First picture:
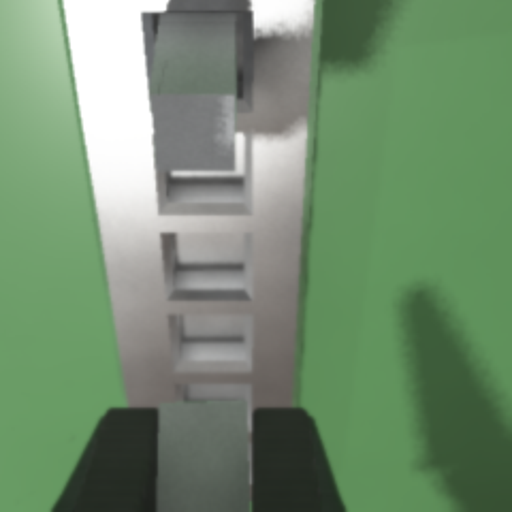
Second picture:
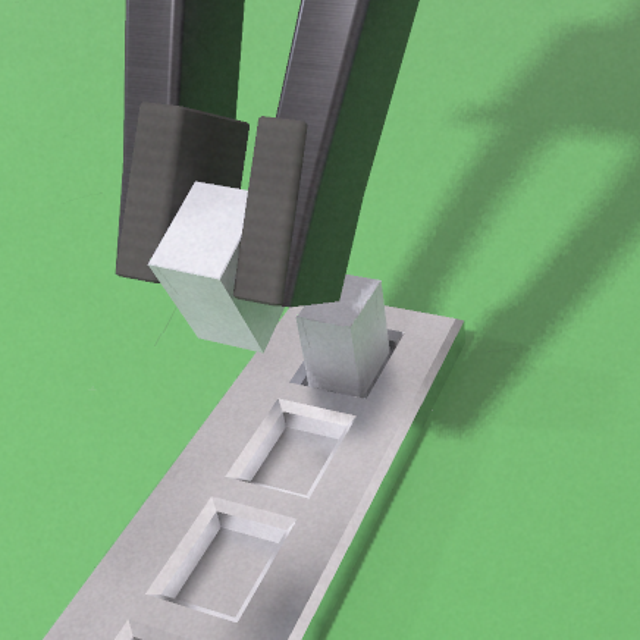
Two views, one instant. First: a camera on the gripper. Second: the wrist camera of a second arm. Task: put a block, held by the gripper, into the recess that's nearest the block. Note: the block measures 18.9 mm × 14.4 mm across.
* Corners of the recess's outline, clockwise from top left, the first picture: [160, 140], [243, 139], [244, 209], [166, 209]
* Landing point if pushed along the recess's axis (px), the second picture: [286, 469]
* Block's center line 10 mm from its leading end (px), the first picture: [205, 477]

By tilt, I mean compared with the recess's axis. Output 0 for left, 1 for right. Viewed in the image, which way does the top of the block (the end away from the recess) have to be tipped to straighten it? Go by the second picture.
1

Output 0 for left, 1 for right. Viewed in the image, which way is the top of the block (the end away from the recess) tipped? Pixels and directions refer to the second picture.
0
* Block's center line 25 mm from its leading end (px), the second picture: [209, 232]
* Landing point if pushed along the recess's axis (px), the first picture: [213, 197]

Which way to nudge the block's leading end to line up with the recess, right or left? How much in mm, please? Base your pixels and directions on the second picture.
Right, 2.5 mm

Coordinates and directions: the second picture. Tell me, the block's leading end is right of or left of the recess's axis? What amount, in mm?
Left, 2.5 mm

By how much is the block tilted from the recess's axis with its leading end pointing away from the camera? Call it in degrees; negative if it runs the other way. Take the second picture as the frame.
17

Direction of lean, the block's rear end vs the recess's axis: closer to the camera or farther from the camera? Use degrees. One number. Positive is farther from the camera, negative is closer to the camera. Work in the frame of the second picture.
-17
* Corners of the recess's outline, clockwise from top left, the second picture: [281, 405], [345, 420], [305, 489], [236, 472]

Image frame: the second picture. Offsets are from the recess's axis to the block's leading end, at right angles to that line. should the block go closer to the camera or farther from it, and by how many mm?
farther from the camera, 6.7 mm

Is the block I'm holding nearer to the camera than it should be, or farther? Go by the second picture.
It's nearer than it should be.
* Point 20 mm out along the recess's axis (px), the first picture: [199, 253]
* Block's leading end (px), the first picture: [205, 410]
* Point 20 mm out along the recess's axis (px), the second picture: [279, 381]
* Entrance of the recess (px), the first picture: [203, 176]
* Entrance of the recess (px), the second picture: [292, 445]
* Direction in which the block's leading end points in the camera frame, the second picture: [0.15, 0.60, 0.78]
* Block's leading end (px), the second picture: [250, 305]

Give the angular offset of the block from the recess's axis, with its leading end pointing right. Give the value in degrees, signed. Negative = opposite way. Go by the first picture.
-3
